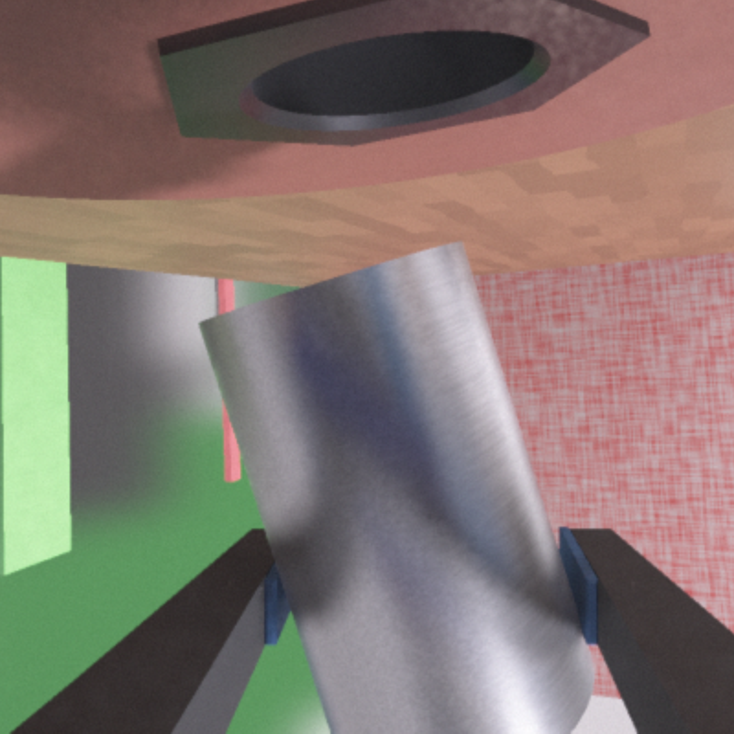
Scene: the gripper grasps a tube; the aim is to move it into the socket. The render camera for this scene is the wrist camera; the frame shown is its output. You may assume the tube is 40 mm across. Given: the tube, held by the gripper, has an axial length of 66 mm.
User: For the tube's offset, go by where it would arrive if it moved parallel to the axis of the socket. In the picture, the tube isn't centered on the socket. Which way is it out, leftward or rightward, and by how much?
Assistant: Leftward, 13.2 mm
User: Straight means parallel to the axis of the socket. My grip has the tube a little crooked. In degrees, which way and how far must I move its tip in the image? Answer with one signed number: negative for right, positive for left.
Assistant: -9°
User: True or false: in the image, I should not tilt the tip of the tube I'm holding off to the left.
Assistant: True
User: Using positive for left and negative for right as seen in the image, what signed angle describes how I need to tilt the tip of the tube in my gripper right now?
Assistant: -9°
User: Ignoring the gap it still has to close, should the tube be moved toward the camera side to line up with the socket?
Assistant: Yes
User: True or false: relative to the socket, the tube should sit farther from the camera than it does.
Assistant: False
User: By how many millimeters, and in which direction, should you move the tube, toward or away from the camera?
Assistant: 2.8 mm toward the camera
